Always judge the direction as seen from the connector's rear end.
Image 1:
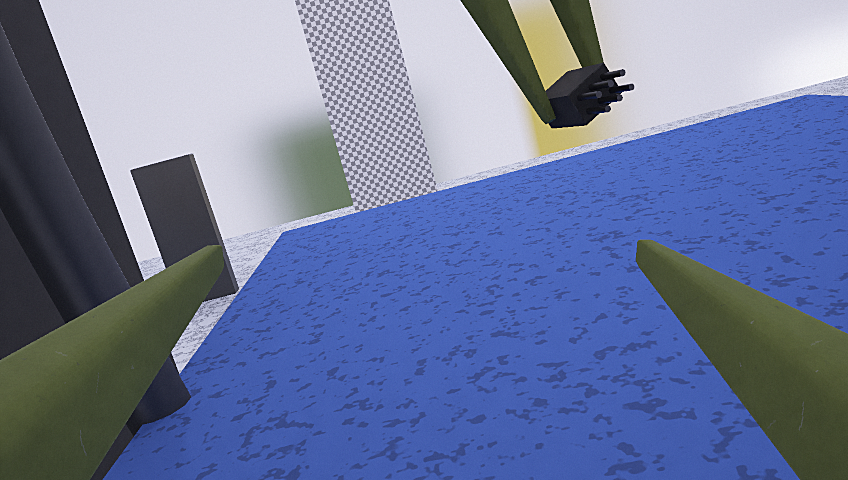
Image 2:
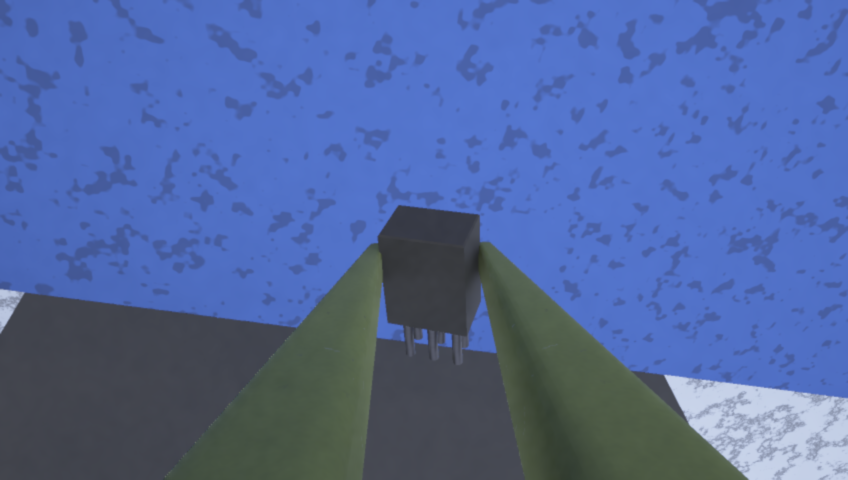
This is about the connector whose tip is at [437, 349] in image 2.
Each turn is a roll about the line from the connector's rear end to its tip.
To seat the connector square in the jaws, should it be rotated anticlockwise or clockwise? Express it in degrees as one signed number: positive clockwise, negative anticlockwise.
-19
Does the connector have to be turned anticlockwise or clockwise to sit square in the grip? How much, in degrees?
Anticlockwise, 19°
